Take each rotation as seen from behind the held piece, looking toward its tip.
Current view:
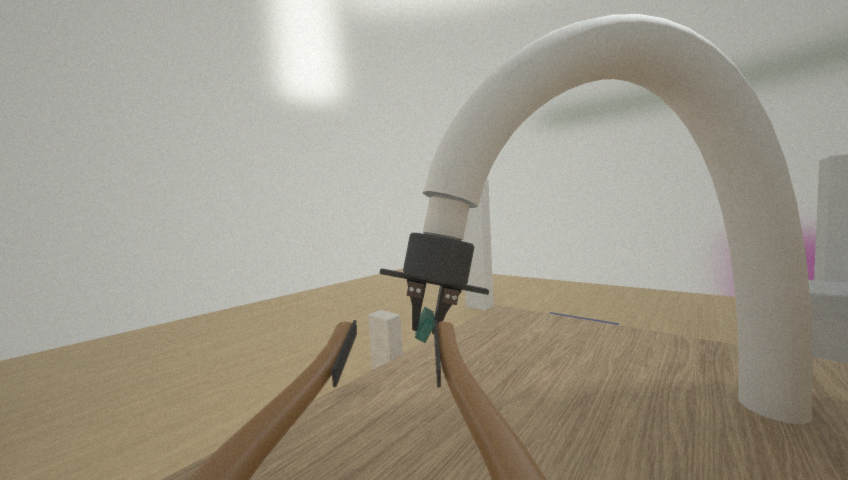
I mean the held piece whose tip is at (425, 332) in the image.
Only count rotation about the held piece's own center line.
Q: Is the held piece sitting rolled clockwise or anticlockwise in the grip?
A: Anticlockwise
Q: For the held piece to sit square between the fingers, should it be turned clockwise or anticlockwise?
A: Clockwise
